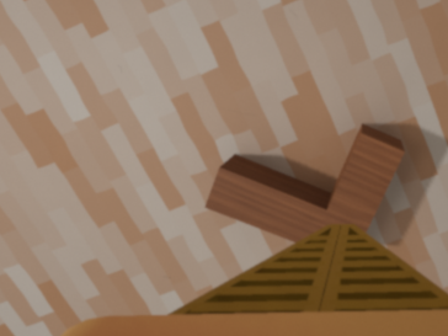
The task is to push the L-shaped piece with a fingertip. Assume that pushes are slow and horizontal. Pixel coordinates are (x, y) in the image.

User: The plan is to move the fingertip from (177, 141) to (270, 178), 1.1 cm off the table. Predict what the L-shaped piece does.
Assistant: It slides along with almost no turn.
